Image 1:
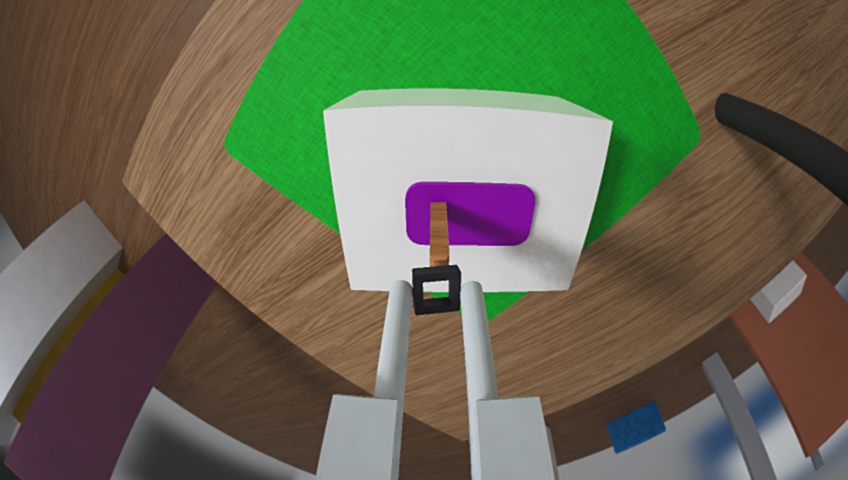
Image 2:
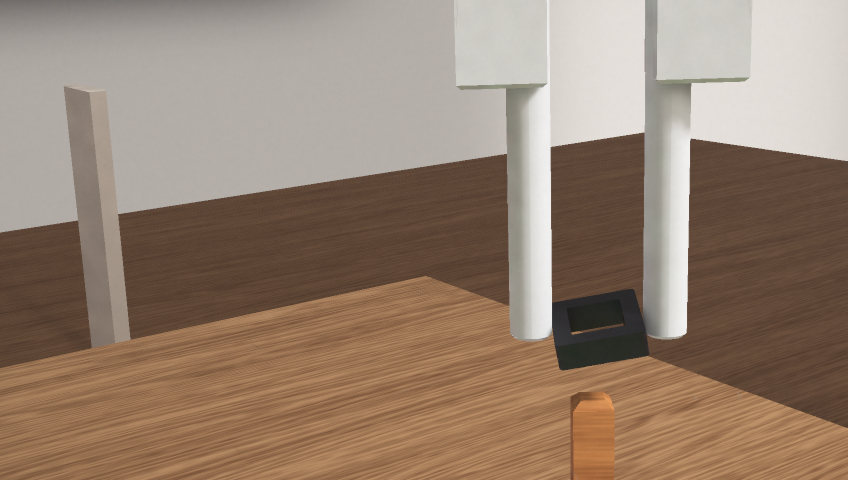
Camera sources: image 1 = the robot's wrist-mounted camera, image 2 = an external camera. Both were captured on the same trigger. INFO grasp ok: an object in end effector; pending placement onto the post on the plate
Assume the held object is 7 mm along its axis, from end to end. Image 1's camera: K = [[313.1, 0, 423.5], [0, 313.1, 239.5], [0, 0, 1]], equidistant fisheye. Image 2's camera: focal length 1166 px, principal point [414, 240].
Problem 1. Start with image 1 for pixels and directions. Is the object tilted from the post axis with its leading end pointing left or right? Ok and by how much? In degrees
10° left
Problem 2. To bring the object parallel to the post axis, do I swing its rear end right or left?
left
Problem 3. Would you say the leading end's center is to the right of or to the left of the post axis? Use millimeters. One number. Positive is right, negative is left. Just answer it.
-2.2
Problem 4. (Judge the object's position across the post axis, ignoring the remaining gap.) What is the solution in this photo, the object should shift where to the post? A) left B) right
B
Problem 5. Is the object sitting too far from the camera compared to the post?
Yes
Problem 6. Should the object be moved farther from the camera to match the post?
No
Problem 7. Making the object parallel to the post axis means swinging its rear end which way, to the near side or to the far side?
far side
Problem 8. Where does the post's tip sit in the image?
[439, 264]
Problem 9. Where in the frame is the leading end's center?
[435, 286]
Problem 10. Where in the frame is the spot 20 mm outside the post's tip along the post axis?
[439, 292]
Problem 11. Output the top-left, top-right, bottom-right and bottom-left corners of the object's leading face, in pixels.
[411, 267], [457, 264], [456, 302], [413, 307]
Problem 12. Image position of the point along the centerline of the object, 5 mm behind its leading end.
[437, 291]
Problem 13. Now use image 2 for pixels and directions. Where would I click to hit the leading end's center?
[599, 341]
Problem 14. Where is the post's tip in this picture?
[592, 396]
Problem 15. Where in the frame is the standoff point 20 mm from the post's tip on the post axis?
[592, 316]
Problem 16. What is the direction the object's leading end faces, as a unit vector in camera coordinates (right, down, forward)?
[0.22, 0.88, 0.41]
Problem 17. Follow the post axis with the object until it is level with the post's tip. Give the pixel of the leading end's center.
[599, 392]
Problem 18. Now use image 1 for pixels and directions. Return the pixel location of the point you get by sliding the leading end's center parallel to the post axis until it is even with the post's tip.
[435, 268]
